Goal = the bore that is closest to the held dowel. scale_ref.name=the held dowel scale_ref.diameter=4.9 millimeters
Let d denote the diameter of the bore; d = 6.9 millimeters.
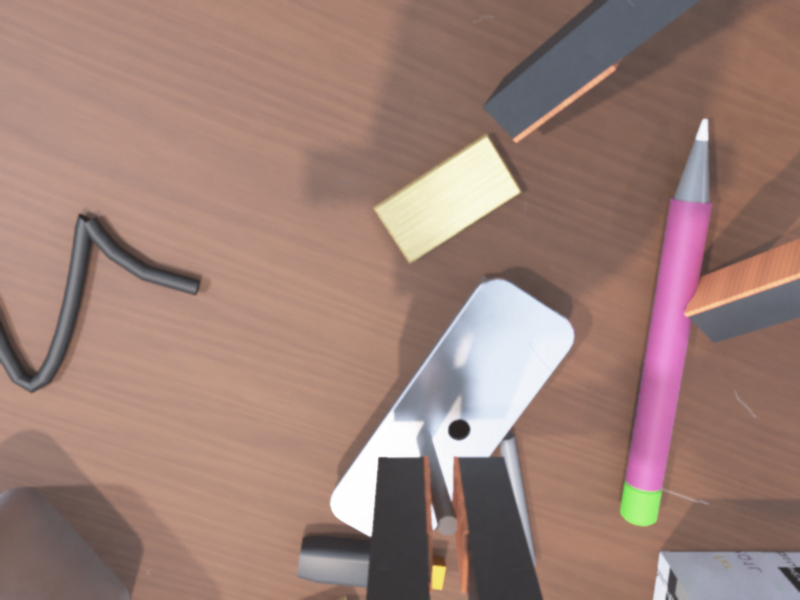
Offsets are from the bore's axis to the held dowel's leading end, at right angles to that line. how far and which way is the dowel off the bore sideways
10.5 mm left
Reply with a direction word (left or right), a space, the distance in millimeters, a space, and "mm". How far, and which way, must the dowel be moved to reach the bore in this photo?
right 10.5 mm
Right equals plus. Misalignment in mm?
-10.5 mm
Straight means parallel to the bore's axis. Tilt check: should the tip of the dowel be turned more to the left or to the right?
right
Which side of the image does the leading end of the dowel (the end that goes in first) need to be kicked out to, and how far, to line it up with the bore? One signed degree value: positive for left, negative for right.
-3°
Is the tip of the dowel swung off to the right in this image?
No.
